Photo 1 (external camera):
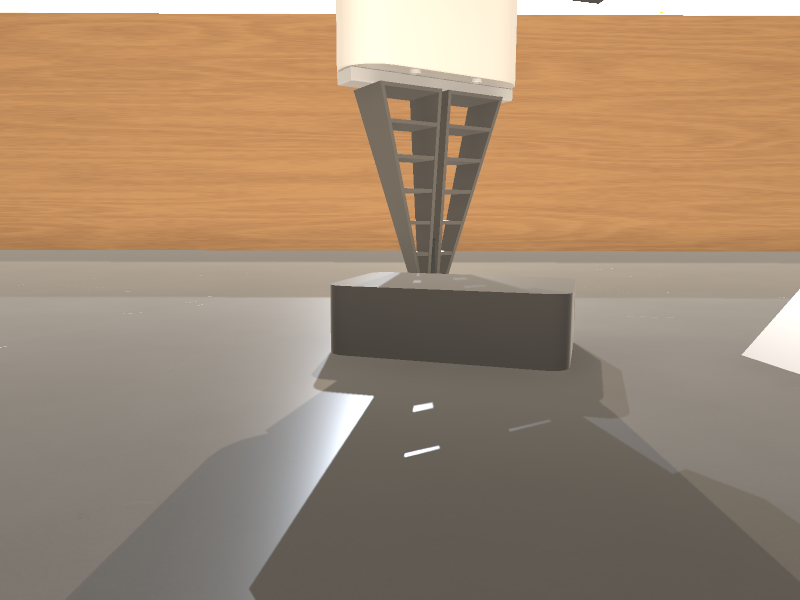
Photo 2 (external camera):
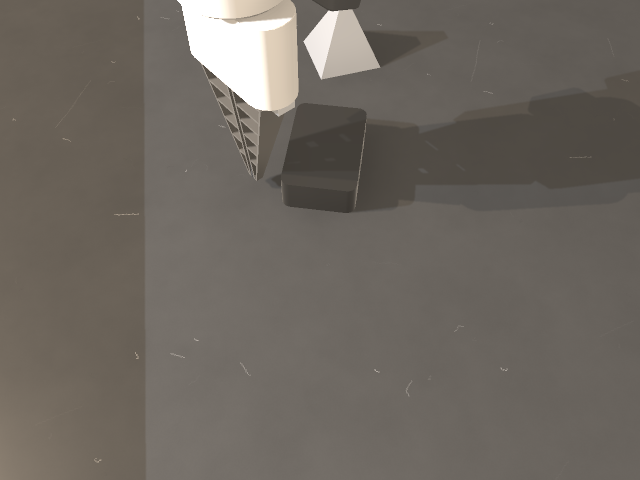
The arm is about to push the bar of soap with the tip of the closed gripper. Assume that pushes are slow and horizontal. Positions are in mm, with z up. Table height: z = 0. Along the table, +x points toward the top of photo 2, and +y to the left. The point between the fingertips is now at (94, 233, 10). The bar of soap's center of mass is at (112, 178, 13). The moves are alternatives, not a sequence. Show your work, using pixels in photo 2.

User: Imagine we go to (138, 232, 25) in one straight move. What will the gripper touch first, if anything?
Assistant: Path of the gripper's tip: (255, 175) to (258, 122)
Height above the table: 10 mm to 25 mm
Nothing is in the way.
Answer: Nothing

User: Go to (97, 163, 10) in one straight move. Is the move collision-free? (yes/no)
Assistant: Path of the gripper's tip: (255, 175) to (345, 173)
Height above the table: 10 mm to 10 mm
After 13 mm, a finger hits the bar of soap at (283, 165).
Answer: no

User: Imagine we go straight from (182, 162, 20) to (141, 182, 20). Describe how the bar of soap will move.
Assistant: Center of mass: (325, 156)
Path: (343, 90) to (321, 124)
Looking along the push, its line passes 15 mm right of the center of mass.
Pushing on the right turns it counterclockwise.
Answer: It slides, and turns counterclockwise by about 5° (seen from above).

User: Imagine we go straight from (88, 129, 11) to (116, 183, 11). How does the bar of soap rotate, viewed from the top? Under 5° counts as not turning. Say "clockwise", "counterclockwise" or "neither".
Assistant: Center of mass: (325, 156)
Path: (387, 181) to (319, 154)
Looking along the push, its line passes 1 mm right of the center of mass.
That leaves almost no lever to turn it.
Answer: neither

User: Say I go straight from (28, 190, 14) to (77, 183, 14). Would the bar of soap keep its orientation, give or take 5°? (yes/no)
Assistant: Center of mass: (325, 156)
Path: (309, 241) to (318, 188)
The line of the push goes through the center of mass.
That leaves almost no lever to turn it.
Answer: yes

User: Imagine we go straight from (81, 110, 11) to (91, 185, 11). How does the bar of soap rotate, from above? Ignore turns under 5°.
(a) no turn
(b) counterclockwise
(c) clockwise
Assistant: Center of mass: (325, 156)
Path: (413, 188) to (316, 177)
Looking along the push, its line passes 21 mm left of the center of mass.
Pushing on the left turns it clockwise.
Answer: c

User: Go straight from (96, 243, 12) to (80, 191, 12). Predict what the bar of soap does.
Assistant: Center of mass: (325, 156)
Path: (243, 172) to (309, 188)
Looking along the push, its line passes 34 mm right of the center of mass.
Pushing on the right turns it counterclockwise.
Answer: It slides, and turns counterclockwise by about 25° (seen from above).

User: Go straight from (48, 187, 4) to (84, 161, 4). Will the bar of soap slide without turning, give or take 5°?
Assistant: Center of mass: (325, 156)
Path: (313, 226) to (346, 190)
Looking along the push, its line passes 30 mm right of the center of mass.
Pushing on the right turns it counterclockwise.
Answer: No
